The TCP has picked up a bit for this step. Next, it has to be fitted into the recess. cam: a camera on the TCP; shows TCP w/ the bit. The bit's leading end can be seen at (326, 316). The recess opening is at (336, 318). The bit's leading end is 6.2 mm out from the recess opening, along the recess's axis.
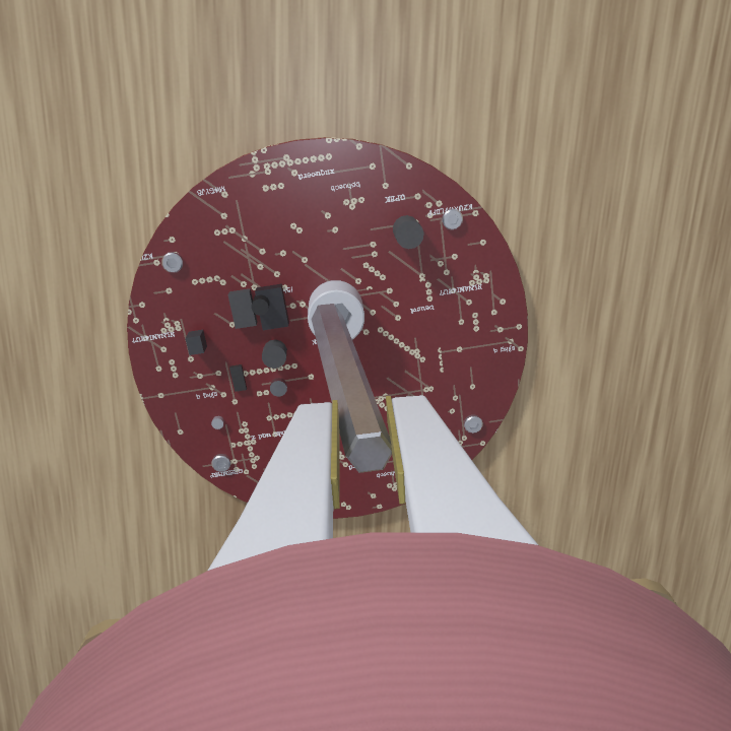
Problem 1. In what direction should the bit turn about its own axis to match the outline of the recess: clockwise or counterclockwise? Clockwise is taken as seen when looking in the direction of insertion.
Counterclockwise
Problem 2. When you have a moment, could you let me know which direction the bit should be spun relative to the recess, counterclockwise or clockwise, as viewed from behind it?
Counterclockwise
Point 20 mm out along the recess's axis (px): (337, 343)
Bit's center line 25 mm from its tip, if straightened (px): (327, 350)
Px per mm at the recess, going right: 3.9
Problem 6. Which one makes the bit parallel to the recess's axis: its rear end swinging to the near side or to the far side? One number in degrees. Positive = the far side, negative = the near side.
-1
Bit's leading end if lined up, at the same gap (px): (336, 325)
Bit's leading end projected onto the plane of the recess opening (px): (326, 309)
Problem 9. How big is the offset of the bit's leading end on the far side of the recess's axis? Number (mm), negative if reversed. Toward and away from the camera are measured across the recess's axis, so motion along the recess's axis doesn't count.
-2
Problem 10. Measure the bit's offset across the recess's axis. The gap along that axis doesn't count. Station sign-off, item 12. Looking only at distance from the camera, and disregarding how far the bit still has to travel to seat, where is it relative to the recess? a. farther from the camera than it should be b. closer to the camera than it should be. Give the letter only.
b
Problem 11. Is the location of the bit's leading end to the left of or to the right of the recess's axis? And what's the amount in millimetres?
2 mm left
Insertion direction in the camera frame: [-0.05, -0.34, 0.94]
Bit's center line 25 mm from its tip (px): (338, 352)
